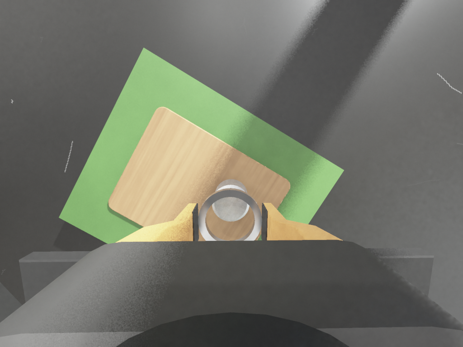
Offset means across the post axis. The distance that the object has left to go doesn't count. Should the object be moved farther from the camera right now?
No
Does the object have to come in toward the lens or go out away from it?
in
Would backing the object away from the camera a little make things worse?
Yes
